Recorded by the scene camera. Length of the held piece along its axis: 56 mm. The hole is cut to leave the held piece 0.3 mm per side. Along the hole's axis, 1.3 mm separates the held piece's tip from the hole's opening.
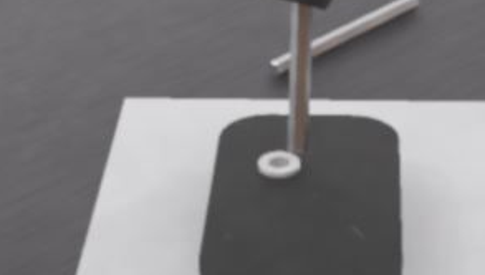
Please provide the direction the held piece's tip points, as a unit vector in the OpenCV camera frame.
[-0.02, 0.95, 0.31]
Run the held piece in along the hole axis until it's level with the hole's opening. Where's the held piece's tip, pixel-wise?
(297, 155)
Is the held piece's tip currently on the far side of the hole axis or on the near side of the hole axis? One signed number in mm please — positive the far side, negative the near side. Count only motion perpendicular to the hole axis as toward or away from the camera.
2.6
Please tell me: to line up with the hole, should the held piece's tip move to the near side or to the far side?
Near side
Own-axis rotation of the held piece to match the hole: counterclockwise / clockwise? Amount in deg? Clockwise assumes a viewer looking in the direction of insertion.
Unclear from this view: somewhere between 11° clockwise and 26° counterclockwise. A closer look or another angle would help.
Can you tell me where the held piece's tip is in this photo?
(297, 150)
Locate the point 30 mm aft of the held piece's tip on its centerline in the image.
(302, 9)
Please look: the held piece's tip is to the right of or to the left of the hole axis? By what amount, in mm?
Right, 4.0 mm
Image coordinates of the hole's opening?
(279, 162)
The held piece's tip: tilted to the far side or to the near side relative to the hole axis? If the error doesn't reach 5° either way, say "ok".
Near side
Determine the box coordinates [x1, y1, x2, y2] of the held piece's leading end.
[287, 149, 307, 152]
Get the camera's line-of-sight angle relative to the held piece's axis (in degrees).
80°
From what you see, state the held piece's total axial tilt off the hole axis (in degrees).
20°
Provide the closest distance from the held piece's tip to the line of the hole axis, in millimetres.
4.8 mm
